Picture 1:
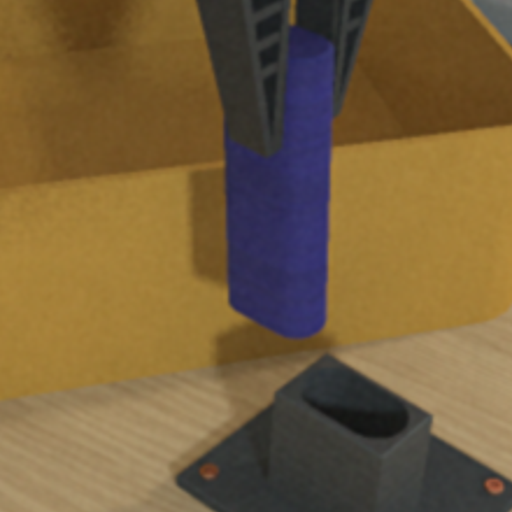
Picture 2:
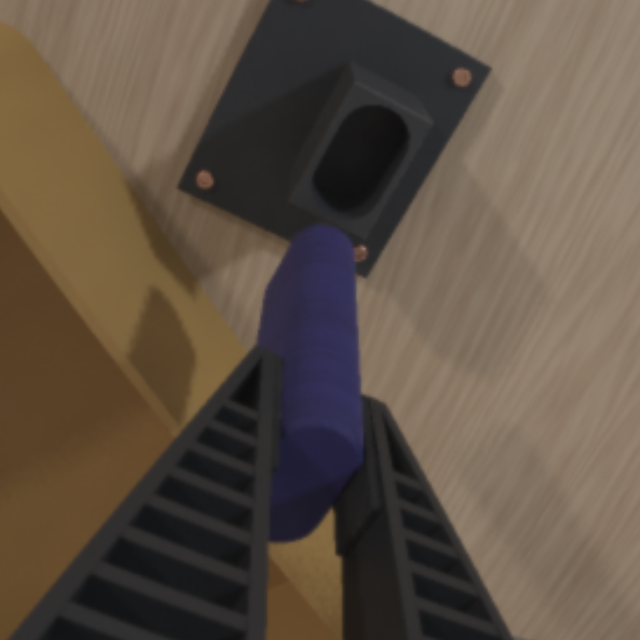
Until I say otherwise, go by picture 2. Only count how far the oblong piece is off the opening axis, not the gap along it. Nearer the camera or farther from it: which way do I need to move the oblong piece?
Nearer the camera.
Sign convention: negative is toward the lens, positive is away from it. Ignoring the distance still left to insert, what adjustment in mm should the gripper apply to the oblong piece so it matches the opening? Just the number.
-19.4
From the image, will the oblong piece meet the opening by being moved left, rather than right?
No
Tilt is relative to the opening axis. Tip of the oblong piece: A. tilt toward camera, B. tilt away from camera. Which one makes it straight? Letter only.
B
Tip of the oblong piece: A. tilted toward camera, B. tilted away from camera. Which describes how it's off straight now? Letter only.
A
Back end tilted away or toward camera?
away
